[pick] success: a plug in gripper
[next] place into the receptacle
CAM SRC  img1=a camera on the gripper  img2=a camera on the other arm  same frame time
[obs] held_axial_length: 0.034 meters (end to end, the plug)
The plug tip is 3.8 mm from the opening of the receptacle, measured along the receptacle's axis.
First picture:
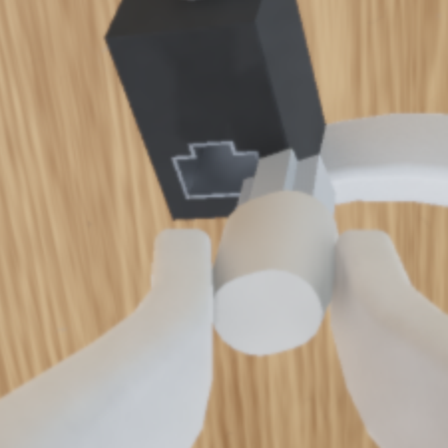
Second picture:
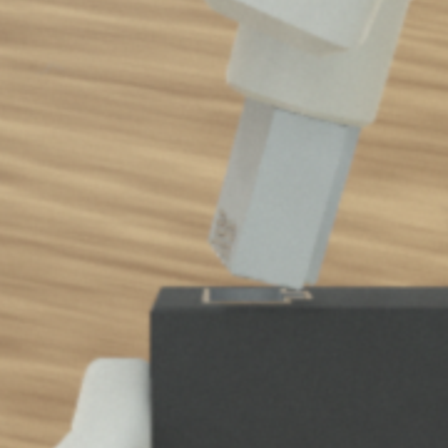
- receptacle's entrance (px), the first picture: (221, 175)
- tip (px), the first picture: (290, 185)
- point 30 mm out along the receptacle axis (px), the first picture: (176, 324)
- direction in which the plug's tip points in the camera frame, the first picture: [0.16, -0.50, 0.85]
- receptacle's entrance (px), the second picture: (245, 295)
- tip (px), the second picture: (252, 266)
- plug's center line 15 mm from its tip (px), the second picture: (297, 105)
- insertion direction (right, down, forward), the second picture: [0.00, 0.98, 0.17]
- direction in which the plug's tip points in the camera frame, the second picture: [-0.26, 0.92, 0.29]
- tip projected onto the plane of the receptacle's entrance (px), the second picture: (252, 308)
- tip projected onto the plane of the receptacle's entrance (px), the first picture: (294, 168)
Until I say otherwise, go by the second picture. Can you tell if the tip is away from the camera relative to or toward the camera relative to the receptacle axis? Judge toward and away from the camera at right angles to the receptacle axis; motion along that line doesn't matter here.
toward
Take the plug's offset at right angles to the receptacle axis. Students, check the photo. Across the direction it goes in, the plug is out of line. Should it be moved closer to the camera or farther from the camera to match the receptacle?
Farther
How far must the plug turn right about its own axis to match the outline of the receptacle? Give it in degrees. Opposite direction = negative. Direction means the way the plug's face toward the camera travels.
-12
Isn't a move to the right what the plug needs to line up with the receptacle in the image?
No
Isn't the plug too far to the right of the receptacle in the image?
Yes
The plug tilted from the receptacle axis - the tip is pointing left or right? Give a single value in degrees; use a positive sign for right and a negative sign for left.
-15
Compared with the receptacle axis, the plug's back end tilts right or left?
right
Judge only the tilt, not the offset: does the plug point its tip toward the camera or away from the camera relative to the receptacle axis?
away
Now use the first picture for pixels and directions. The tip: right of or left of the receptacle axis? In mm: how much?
right, 10.2 mm
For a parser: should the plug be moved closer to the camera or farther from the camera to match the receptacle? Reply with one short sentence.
It should be moved farther from the camera.
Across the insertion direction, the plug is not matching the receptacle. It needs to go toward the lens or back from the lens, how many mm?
Back from the lens, 5.1 mm.
